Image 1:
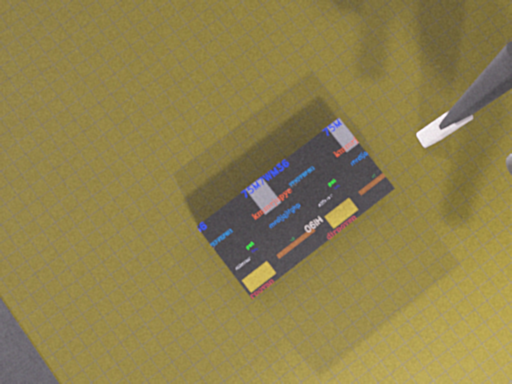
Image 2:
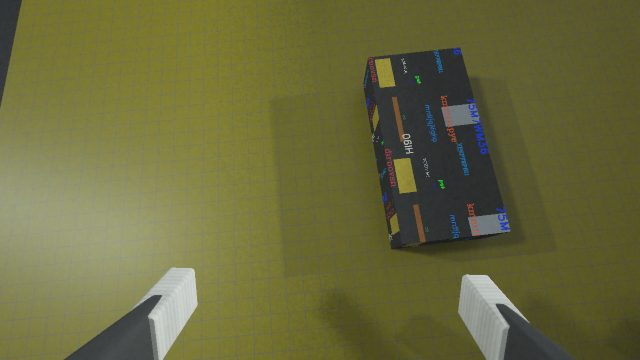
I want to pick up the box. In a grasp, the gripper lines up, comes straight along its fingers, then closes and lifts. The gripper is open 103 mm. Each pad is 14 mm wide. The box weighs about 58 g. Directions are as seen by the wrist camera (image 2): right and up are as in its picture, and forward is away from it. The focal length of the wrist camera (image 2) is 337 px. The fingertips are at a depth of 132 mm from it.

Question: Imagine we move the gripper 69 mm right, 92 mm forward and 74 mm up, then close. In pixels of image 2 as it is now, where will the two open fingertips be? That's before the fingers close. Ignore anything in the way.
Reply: (350, 133) and (507, 135)

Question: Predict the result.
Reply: It's held firmly, and lifts cleanly.
